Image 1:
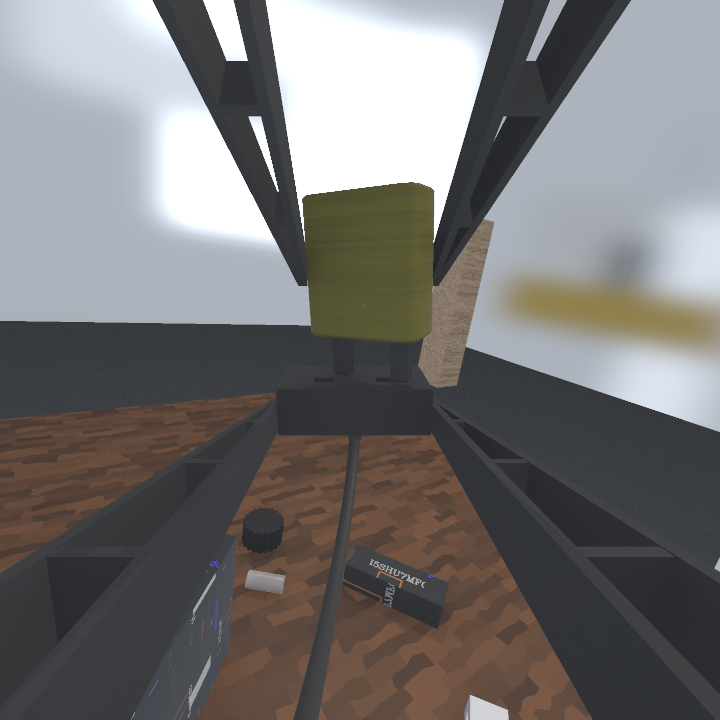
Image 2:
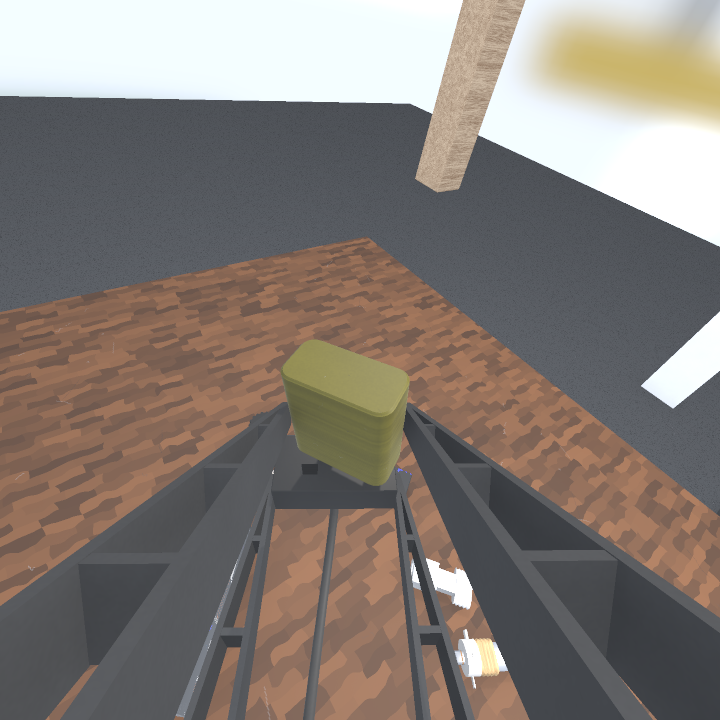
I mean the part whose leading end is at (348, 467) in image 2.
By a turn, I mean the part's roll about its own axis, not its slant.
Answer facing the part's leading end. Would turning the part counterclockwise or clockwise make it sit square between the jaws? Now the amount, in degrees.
Clockwise, 29°
